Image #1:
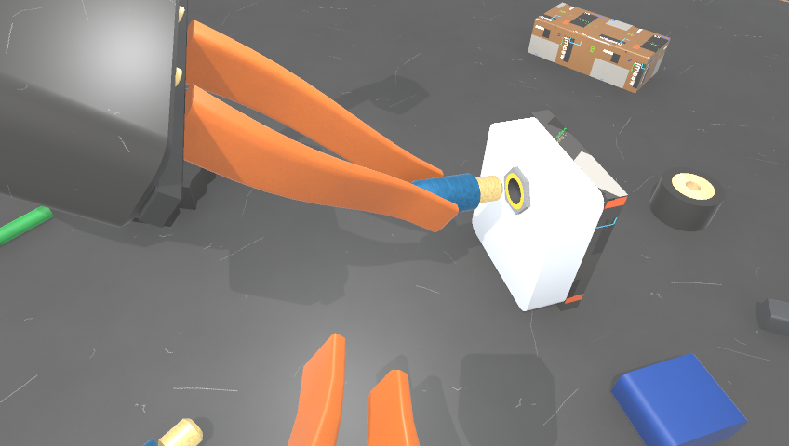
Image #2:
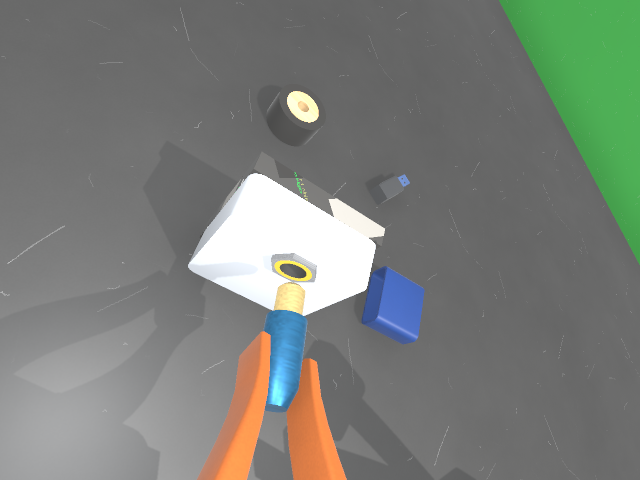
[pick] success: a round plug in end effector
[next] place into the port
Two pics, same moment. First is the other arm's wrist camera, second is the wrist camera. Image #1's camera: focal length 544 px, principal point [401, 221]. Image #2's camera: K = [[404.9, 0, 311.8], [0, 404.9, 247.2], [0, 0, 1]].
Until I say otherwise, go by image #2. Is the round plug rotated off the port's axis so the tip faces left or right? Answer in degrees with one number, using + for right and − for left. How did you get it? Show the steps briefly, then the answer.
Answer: Tip at [292, 287]
30 mm back along its center line: [279, 361]
If it were straight, that would be at [268, 360]
The difference has a component of 11.2 px right
At about 2.83 px/mm, that's 11.2 / 2.83 = 4.0 mm
Its tail end leans asin(4.0 / 30) = 8° that way, so its tip points left
So: -8
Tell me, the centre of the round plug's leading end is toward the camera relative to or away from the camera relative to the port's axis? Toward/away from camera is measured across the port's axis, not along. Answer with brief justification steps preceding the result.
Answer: Image #2: tip at [292, 287], port at [293, 270]
Image #1: tip at [497, 187], port at [514, 191]
Let g be the gap along the axis, d the offset away from image #2's camera, and s the offset to the right in image #2
s ≈ 1.7 mm
In image #2 it looks 6.2 mm out along the axis: 0.89 g + 0.45 d = 6.2
In image #1 it looks -3.0 mm across the axis (down is positive): 0.91 d + 0.41 s = -3.0
Solving: g = 9.0 mm, d = -4.1 mm
So: Toward
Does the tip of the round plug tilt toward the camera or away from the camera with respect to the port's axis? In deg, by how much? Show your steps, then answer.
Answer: If it were straight, the round plug would be seen about 65° from end-on
It's seen about 61° from end-on
Its tail end leans 65 - 61 = 4° toward the camera, so its tip points away from the camera
So: Away, 4°
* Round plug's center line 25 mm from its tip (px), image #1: [447, 195]
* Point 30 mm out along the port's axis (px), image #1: [451, 203]
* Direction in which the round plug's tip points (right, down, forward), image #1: [0.90, -0.16, 0.41]
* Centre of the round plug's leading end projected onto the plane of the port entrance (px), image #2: [298, 267]
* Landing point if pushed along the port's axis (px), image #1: [516, 183]
